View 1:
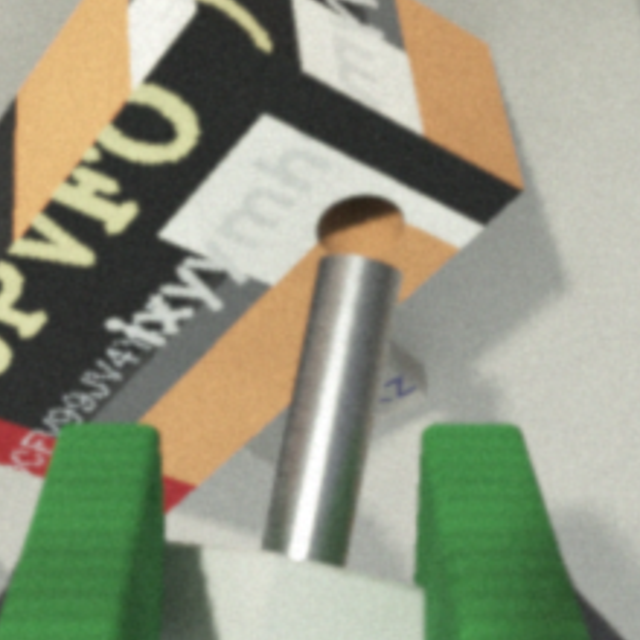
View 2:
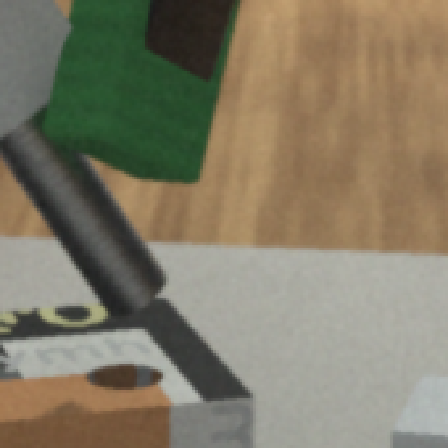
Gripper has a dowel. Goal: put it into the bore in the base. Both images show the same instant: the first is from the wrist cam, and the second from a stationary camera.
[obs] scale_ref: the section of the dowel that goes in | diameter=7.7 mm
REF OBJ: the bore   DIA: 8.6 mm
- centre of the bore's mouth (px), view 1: [360, 227]
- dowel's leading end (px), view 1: [361, 267]
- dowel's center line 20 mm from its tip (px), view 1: [317, 486]
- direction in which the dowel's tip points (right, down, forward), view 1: [0.20, -0.98, 0.08]
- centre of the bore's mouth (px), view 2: [124, 376]
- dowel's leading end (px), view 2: [136, 293]
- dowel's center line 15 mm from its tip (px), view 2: [64, 187]
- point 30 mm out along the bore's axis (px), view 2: [122, 104]
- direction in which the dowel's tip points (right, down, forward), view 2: [0.52, 0.66, 0.54]
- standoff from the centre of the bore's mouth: 8.4 mm
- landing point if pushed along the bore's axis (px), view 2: [137, 366]
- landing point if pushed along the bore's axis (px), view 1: [350, 200]
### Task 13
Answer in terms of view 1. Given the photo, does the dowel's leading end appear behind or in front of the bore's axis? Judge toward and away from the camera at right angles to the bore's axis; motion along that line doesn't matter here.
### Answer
in front
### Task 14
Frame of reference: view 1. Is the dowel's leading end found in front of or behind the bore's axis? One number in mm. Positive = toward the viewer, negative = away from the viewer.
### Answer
3.7
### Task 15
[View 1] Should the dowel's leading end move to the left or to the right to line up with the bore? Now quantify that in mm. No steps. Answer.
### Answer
0.5 mm right
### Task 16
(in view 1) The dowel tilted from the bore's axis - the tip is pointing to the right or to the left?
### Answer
right
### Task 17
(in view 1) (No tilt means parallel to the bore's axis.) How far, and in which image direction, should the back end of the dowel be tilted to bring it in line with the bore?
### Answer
20° to the right
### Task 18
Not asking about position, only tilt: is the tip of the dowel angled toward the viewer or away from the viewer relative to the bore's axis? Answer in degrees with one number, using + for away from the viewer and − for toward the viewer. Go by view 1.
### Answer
-27
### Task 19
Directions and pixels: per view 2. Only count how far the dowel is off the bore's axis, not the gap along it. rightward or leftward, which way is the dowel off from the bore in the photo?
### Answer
rightward
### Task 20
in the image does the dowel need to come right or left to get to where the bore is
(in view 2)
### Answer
left
